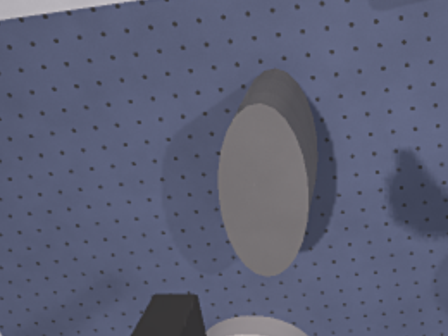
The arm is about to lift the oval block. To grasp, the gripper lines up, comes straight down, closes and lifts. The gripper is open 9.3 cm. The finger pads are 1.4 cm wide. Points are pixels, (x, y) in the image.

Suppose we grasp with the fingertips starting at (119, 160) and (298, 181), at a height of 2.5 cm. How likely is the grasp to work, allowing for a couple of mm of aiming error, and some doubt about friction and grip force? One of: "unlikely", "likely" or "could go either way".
unlikely
